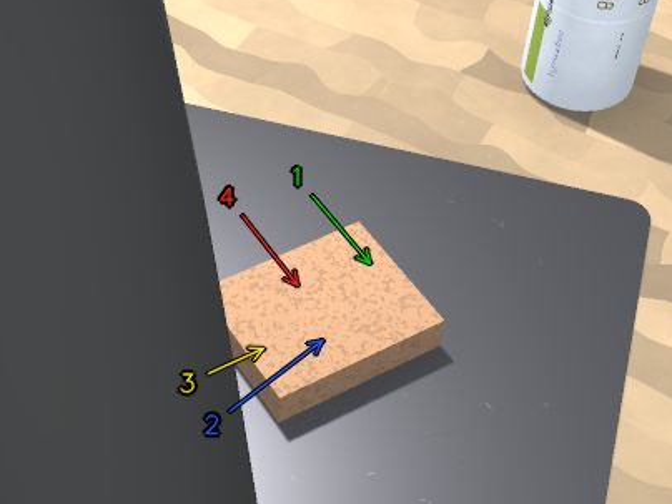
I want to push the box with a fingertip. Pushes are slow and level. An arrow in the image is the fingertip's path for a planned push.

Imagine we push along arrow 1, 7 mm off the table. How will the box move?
It slides, and turns clockwise by about 15° (seen from above).
